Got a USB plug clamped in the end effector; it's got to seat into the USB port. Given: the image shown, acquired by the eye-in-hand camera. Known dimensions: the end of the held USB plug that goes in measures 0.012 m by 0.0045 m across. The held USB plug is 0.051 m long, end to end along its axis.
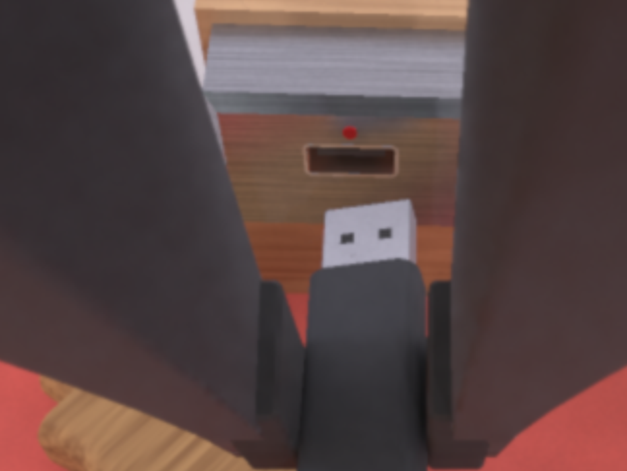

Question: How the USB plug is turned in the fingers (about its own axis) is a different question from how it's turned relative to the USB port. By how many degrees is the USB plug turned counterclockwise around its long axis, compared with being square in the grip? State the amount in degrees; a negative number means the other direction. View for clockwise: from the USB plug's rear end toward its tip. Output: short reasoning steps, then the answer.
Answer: Across its tip, its midline runs from [329, 220] to [413, 209]
Square in the fingers, that would run from [328, 215] to [414, 215]
So it's rolled about 11° counterclockwise
Answer: 11

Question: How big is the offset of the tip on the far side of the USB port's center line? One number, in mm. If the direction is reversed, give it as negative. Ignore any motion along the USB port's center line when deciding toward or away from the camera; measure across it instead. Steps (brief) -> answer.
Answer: Tip at [371, 215], USB port at [351, 160]
Gap along the axis ≈ 9.2 mm
Pushed straight in, it lands at [372, 166]
Its miss has a component of 4.5 px away from the camera
Scale that way ≈ 5.14 px/mm
Offset = 4.5 / 5.14 = 0.9 mm
Answer: 0.9

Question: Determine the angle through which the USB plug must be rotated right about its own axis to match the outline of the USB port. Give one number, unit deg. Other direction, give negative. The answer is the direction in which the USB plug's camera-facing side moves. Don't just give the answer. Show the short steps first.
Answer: Across its tip, its midline runs from [329, 220] to [413, 209]
Matched to the USB port, that would run from [327, 214] to [414, 216]
So it's rolled about 13° left
Answer: 13
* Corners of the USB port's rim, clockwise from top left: [305, 146], [395, 148], [395, 174], [308, 172]
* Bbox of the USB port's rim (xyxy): [305, 146, 395, 174]
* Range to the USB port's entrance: 14.6 cm
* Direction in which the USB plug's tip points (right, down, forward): [0.00, -0.88, 0.48]
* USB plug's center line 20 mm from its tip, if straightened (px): [367, 332]
